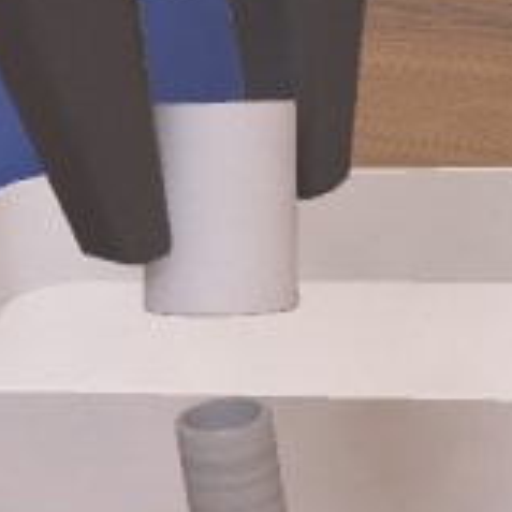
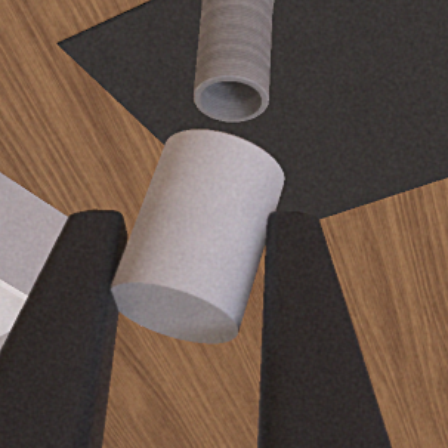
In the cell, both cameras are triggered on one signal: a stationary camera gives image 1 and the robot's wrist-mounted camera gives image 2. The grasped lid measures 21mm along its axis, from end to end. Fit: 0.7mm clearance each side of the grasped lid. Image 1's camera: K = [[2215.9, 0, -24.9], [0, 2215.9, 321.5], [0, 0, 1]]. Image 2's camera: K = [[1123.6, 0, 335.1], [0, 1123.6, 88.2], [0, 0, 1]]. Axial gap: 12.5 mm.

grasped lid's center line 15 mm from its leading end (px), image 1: [217, 165]
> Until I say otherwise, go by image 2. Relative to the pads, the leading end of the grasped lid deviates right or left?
right
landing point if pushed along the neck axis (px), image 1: [238, 419]
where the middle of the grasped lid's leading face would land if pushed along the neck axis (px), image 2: [230, 87]
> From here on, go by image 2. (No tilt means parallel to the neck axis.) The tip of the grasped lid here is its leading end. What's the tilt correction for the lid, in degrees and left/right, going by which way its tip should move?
13° left
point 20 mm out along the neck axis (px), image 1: [192, 237]
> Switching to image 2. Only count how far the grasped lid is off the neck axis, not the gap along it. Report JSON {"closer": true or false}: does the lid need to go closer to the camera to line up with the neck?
{"closer": false}
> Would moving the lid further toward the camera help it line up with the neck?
No
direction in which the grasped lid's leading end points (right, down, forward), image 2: [0.23, -0.81, 0.54]
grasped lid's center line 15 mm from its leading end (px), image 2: [189, 266]
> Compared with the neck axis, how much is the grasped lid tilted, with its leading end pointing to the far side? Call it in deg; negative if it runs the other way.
-6
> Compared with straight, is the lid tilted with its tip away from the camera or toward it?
It's tilted with its tip toward the camera.
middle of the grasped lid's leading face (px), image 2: [224, 163]
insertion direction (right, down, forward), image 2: [0.00, -0.78, 0.62]
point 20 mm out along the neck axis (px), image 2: [222, 224]
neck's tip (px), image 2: [231, 100]
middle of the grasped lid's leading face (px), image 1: [220, 308]
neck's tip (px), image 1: [221, 414]
